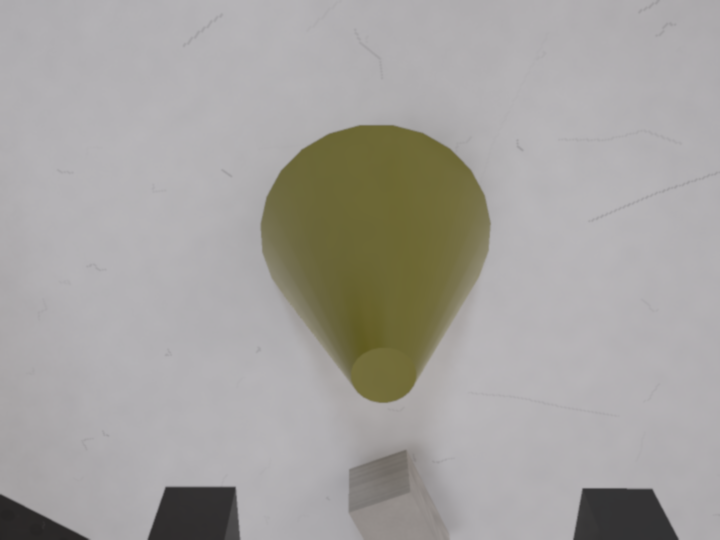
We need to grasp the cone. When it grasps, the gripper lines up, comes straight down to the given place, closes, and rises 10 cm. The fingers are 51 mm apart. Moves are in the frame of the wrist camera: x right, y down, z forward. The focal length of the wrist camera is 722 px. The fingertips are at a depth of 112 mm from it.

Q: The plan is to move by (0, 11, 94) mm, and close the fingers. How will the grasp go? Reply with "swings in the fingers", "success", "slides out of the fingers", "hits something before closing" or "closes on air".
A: closes on air

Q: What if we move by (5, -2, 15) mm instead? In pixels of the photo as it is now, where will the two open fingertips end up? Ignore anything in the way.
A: (282, 485) and (574, 487)

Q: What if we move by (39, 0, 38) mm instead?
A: (460, 463) and (706, 464)

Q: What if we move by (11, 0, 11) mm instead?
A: (314, 506) and (615, 507)

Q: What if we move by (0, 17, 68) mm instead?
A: (286, 498) and (491, 498)

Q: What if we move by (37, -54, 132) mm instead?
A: (416, 227) and (567, 228)
